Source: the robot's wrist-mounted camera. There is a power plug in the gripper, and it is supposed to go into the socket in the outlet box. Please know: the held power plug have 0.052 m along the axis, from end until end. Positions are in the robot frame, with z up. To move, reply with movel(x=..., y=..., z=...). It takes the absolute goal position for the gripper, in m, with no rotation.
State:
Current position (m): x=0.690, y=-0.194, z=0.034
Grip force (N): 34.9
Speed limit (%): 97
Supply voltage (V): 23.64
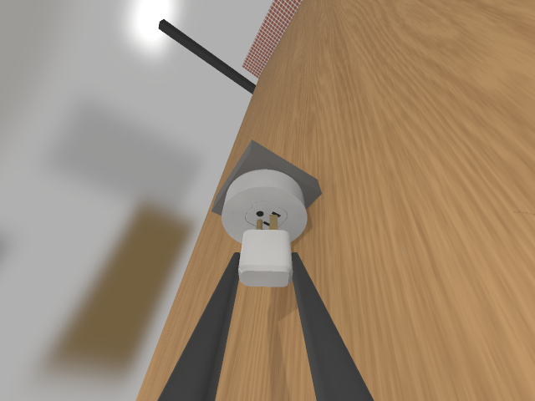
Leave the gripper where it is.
movel(x=0.690, y=-0.194, z=0.034)
